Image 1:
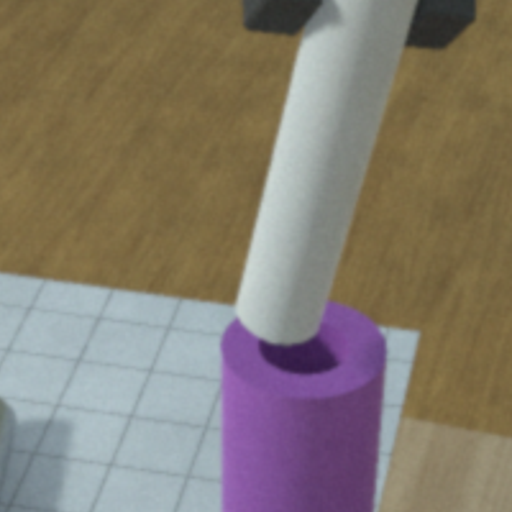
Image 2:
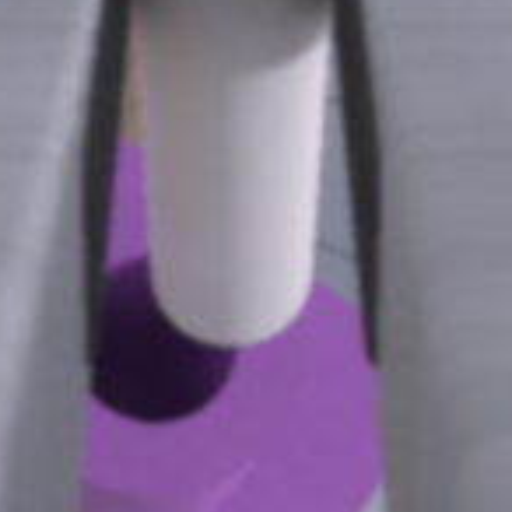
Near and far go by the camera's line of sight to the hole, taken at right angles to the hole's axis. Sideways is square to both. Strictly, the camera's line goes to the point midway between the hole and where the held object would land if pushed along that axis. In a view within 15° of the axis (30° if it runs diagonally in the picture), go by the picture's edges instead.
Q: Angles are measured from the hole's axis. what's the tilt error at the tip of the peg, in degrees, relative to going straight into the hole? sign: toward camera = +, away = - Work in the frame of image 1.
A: -5°
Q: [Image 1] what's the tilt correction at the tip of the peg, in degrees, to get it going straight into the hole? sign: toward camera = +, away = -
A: +5°
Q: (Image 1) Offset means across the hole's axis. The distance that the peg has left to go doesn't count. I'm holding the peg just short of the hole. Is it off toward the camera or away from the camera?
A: It's off toward the camera.
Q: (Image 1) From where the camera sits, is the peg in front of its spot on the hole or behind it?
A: in front
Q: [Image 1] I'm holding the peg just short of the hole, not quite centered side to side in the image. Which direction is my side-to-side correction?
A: Rightward.
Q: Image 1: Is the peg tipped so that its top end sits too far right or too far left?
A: right
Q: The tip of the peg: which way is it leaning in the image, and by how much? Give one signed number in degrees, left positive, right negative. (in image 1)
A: 11°
